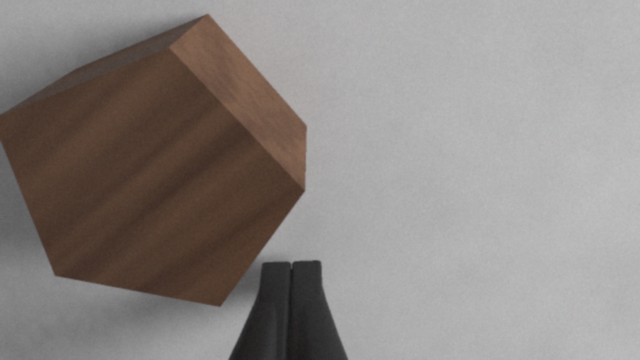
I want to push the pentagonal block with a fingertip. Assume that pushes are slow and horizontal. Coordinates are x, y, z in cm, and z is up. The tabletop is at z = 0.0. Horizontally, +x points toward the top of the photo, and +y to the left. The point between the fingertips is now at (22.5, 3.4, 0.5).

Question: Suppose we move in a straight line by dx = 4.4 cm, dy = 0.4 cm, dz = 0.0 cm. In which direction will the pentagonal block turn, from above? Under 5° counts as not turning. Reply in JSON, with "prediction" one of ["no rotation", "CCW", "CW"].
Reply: {"prediction": "CCW"}
